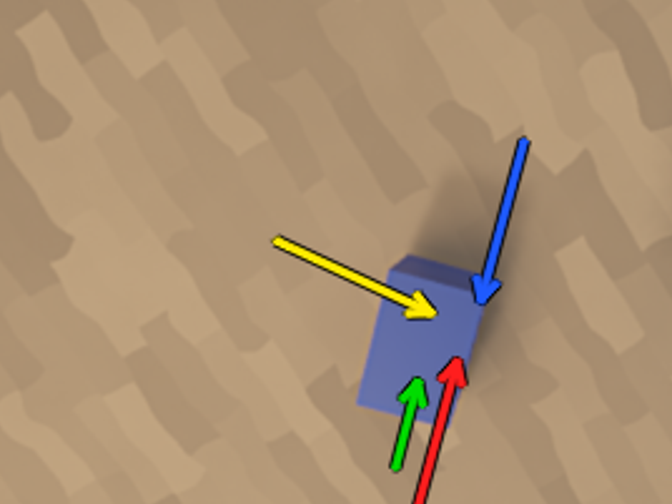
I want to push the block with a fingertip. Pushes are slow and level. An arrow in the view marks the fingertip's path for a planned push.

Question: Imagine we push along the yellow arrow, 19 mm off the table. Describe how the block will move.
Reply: It slides, and turns clockwise by about 45° (seen from above).
